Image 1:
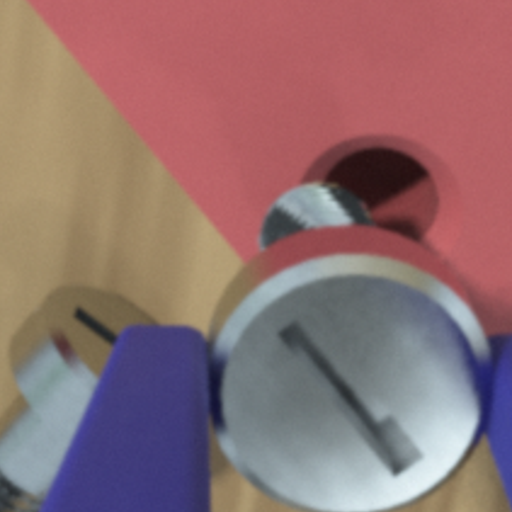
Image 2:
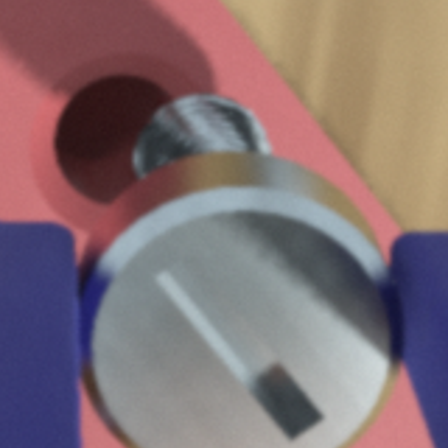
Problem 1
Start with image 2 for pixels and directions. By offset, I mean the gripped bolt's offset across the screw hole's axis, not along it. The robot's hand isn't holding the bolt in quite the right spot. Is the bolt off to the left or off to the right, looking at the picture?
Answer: It's off to the right.
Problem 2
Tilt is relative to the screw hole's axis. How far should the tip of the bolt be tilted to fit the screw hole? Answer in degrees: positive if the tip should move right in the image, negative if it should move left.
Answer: -6°
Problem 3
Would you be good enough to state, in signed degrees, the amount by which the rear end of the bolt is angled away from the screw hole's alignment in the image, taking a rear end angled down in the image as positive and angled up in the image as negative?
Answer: +7°
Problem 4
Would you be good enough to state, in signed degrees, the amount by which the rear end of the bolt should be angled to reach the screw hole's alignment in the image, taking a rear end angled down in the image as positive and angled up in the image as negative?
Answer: -7°
